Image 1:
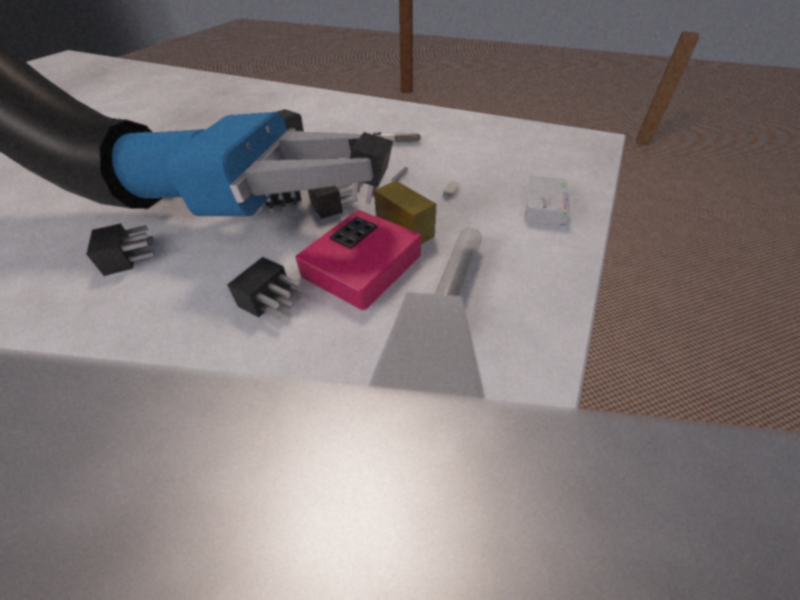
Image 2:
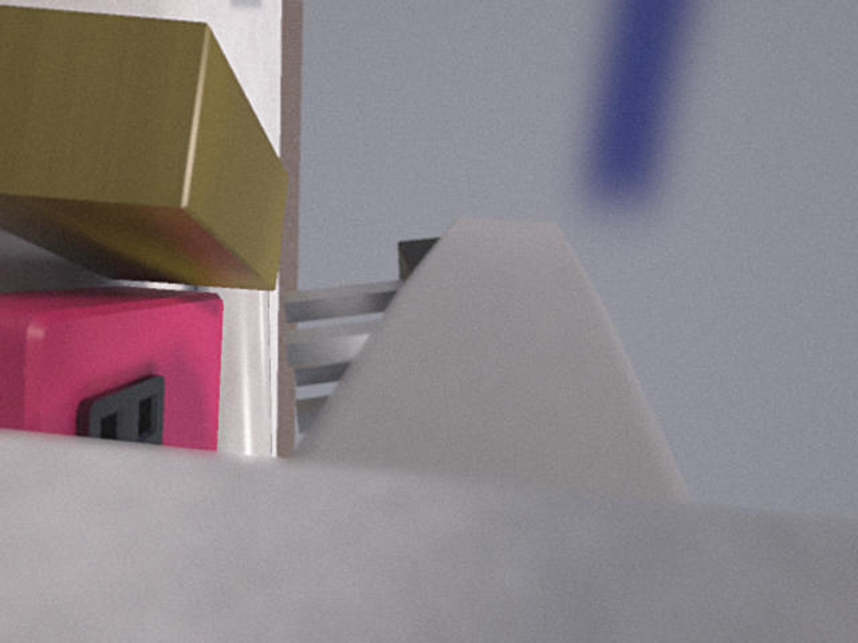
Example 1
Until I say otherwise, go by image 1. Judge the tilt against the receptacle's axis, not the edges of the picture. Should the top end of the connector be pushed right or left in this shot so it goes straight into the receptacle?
Left.
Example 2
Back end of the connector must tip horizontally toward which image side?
Left
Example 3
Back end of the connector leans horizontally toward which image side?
Right
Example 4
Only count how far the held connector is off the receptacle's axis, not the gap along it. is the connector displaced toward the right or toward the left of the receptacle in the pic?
toward the right
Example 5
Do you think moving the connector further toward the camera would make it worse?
No
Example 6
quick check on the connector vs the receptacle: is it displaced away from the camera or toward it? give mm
away from the camera, 15 mm
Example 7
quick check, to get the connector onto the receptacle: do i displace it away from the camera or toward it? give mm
toward the camera, 15 mm
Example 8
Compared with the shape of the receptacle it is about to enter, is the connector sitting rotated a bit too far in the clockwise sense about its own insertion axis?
No
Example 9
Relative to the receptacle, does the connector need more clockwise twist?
Yes.
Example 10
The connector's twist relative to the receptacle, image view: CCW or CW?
CCW
